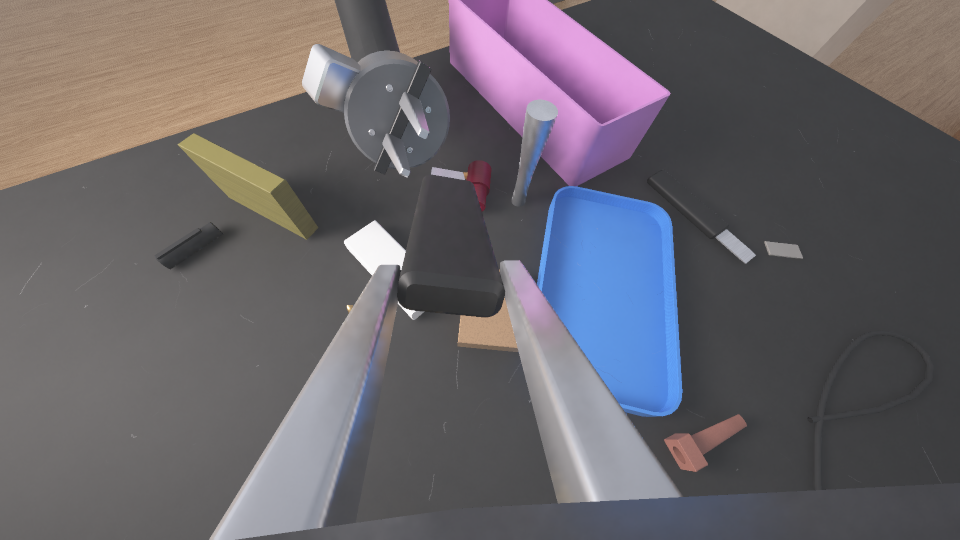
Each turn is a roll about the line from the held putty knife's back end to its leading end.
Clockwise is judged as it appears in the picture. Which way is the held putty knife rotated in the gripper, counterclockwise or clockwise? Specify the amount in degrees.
clockwise, 10 deg
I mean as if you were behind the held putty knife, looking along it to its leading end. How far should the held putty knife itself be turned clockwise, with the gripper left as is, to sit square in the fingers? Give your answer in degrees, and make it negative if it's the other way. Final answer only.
-10
